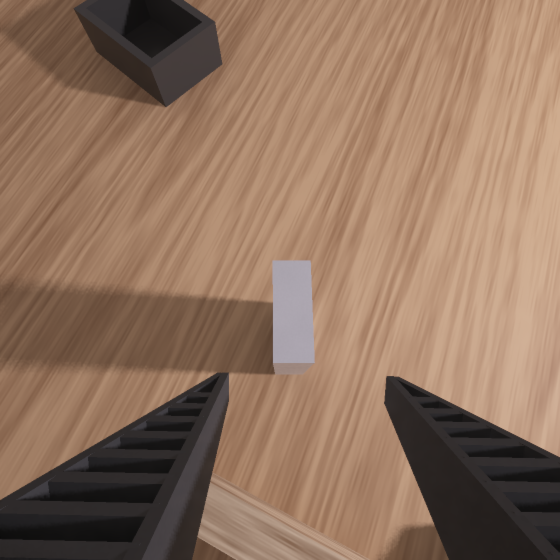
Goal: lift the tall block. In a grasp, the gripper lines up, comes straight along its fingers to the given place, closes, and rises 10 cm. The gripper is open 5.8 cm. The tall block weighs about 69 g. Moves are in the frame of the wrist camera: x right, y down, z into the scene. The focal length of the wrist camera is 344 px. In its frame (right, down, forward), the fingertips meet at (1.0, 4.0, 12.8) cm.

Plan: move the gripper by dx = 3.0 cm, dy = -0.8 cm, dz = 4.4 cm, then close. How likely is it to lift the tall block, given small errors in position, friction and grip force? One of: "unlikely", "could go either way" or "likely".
unlikely

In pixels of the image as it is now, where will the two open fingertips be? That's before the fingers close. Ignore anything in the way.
(301, 342) and (417, 344)

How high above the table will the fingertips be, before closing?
6.8 cm

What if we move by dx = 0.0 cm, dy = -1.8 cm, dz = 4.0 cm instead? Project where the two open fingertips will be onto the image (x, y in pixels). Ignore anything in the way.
(241, 323) and (360, 326)

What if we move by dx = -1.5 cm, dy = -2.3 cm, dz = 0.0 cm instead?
(187, 323) and (343, 326)

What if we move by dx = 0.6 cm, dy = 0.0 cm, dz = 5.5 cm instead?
(255, 354) and (364, 356)
